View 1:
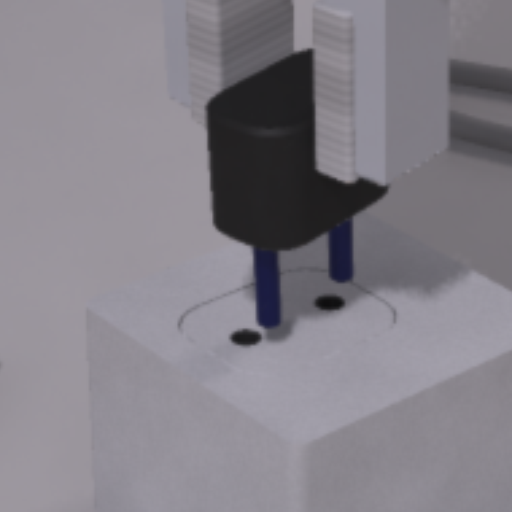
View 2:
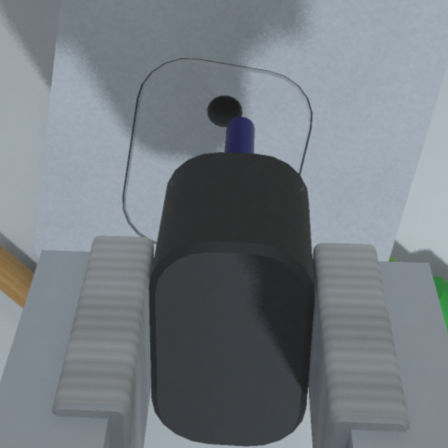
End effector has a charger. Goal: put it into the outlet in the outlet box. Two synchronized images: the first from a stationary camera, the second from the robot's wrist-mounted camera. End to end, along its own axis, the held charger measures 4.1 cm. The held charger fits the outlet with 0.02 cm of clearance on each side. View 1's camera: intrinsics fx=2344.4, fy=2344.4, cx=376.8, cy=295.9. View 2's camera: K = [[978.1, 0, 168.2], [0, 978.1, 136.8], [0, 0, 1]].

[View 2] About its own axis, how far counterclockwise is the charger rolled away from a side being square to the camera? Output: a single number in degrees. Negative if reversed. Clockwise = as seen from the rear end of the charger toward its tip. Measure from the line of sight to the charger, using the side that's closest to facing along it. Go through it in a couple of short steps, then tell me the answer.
Across its tip, its midline runs from [226, 179] to [252, 180]
Square to the camera, that would run from [226, 179] to [252, 181]
So it's rolled about 1° counterclockwise
Answer: 1
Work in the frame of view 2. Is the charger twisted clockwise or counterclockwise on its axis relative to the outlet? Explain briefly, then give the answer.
Across its tip, its midline runs from [226, 179] to [252, 180]
Matched to the outlet, that would run from [226, 177] to [252, 182]
So it's rolled about 9° counterclockwise
Answer: Counterclockwise
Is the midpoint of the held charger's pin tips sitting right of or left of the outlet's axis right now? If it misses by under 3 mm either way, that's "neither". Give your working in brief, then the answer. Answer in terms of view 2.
Tip at [239, 180], outlet at [214, 163]
Gap along the axis ≈ 5.5 mm
Pushed straight in, it lands at [239, 164]
Its miss has a component of 25.1 px right
Scale that way ≈ 6.12 px/mm
Offset = 25.1 / 6.12 = 4.1 mm
Answer: Right
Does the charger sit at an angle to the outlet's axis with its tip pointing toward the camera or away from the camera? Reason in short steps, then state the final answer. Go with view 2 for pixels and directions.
Tip at [239, 180]
30 mm back along its center line: [232, 298]
If it were straight, that would be at [236, 289]
The difference has a component of 9.5 px away from the camera
At about 6.31 px/mm, that's 9.5 / 6.31 = 1.5 mm
Its rear end leans asin(1.5 / 30) = 3° that way, so its tip points toward the camera
Answer: Toward
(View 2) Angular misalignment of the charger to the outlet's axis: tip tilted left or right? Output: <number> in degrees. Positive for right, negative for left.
1
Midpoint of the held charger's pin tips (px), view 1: [306, 300]
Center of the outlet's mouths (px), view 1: [288, 319]
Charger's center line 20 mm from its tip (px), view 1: [301, 199]
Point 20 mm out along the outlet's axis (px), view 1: [288, 218]
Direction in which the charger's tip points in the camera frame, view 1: [0.02, 0.85, 0.52]
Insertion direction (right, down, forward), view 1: [-0.02, 0.87, 0.50]
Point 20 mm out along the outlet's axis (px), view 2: [209, 226]
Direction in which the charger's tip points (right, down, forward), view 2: [0.09, -0.48, 0.87]
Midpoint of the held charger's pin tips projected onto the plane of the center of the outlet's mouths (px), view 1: [305, 327]
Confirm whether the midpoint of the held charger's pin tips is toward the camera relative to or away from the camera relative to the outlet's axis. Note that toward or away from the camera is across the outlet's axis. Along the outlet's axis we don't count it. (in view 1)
Toward
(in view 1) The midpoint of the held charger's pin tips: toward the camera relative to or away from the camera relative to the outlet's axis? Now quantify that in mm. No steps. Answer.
Toward, 2.7 mm
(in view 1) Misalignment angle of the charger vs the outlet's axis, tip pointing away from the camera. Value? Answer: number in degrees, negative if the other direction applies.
2
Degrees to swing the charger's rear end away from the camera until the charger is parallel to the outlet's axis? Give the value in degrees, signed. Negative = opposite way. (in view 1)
2
